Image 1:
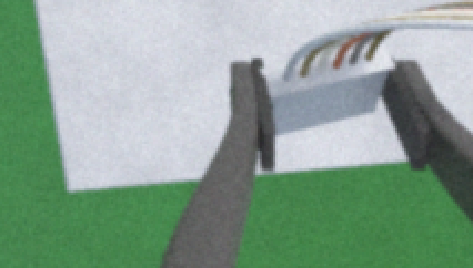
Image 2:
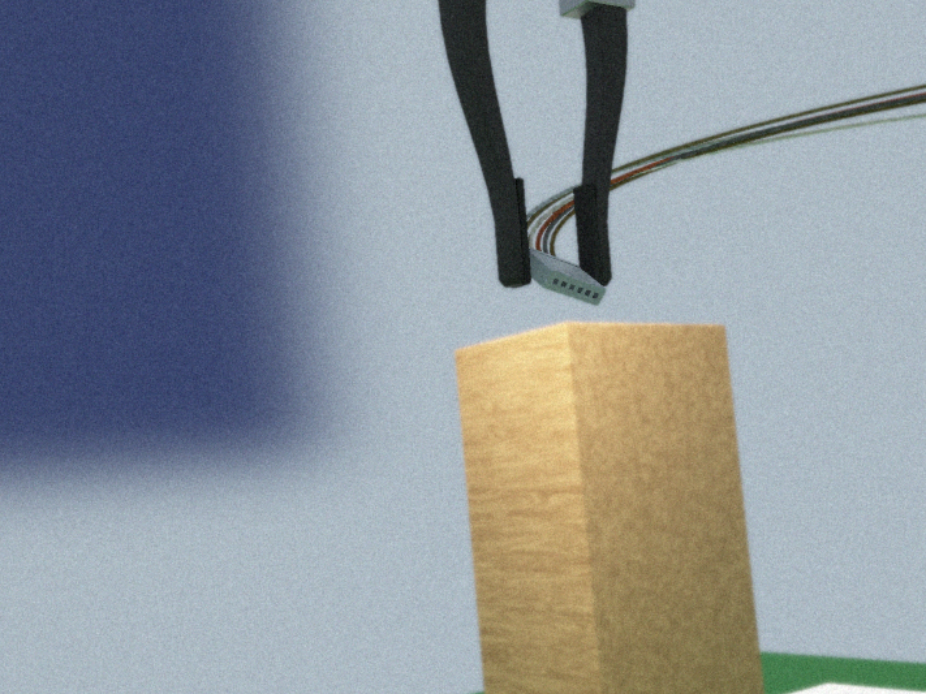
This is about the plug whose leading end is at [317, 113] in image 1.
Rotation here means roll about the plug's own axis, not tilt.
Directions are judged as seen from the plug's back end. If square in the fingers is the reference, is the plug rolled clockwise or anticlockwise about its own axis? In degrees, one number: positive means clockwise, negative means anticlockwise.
-15
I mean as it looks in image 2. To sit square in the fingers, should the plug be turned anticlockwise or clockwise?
anticlockwise
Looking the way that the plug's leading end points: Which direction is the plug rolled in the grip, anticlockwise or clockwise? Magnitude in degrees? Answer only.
15 deg anticlockwise
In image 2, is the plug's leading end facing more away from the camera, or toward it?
toward
